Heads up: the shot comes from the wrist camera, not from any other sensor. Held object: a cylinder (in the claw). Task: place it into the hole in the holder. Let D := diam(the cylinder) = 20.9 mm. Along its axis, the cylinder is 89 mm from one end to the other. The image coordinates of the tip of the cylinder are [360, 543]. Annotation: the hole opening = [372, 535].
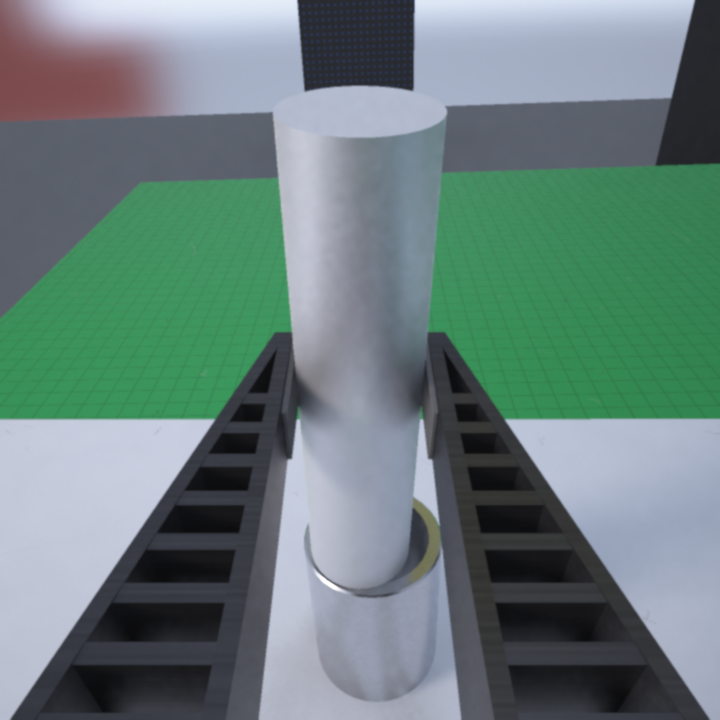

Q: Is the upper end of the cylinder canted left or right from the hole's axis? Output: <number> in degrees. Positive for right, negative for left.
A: 2
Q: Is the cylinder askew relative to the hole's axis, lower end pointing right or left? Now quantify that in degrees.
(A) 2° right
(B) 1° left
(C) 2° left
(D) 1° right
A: C
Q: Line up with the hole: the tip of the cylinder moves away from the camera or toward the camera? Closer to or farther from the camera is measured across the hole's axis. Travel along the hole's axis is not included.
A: away
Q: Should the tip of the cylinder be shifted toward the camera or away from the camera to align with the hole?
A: away
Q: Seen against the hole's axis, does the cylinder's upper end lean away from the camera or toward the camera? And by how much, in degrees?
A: toward, 5°
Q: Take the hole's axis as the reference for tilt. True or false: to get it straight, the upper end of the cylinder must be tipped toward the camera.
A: False
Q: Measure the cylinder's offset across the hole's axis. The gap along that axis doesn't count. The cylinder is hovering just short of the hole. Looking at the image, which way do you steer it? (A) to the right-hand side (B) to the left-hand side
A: A
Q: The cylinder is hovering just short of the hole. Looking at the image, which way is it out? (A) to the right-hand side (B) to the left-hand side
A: B
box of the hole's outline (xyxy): [316, 494, 428, 583]
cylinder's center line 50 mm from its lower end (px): [360, 361]
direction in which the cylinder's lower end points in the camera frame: [0.00, 0.78, 0.62]
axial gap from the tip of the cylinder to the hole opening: 1.1 mm
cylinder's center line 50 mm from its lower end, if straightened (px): [349, 347]
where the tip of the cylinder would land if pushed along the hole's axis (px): [360, 547]
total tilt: 5°
